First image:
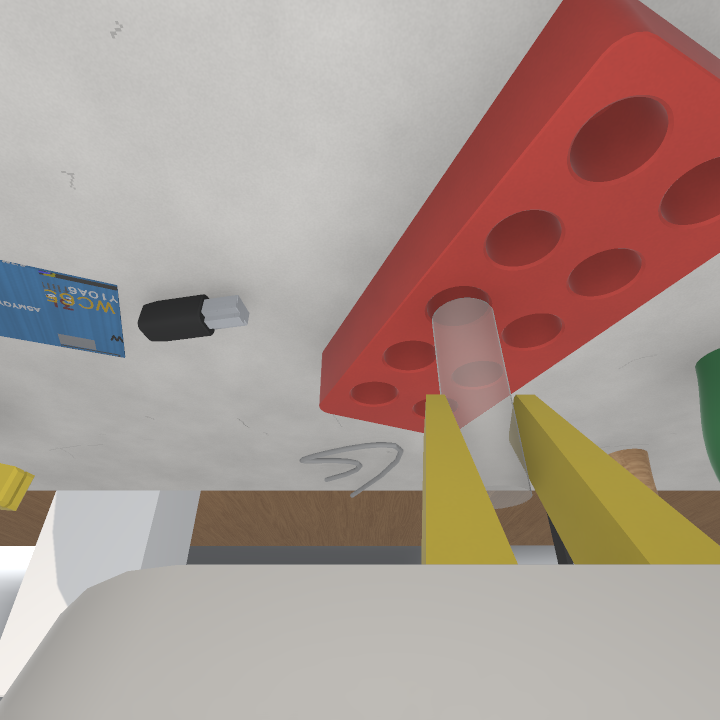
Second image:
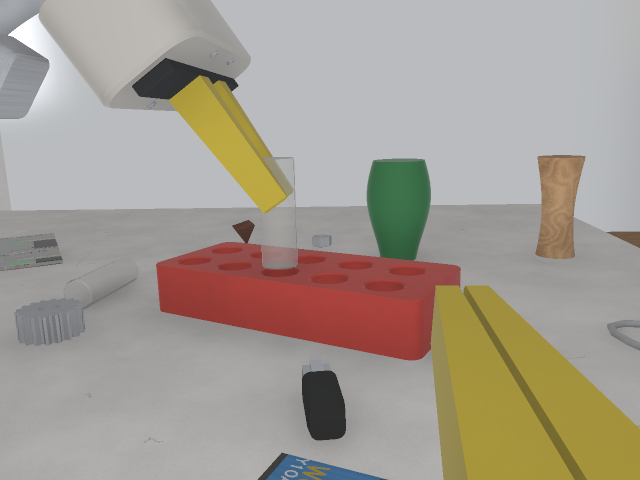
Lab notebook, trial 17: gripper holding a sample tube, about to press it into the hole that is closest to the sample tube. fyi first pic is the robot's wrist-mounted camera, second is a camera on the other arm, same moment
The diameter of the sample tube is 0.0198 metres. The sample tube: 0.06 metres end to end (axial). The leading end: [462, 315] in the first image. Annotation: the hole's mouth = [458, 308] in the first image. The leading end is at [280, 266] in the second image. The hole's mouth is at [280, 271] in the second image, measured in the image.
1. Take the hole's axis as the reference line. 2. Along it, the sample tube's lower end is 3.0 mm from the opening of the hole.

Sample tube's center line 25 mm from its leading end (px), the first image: [472, 381]
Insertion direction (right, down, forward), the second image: [0.03, 0.98, 0.21]
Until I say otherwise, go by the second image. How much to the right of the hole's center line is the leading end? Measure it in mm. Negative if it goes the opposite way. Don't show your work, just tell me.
0.1
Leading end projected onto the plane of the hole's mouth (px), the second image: [280, 271]
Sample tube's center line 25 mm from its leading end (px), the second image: [278, 222]
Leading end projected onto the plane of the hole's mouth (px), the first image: [461, 308]
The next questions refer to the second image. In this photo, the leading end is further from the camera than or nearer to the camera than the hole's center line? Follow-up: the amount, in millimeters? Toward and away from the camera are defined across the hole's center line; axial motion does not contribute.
Further, 0.9 mm
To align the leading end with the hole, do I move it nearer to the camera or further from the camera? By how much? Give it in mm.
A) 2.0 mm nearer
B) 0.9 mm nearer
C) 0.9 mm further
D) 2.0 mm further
B
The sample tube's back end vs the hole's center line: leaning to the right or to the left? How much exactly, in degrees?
0°
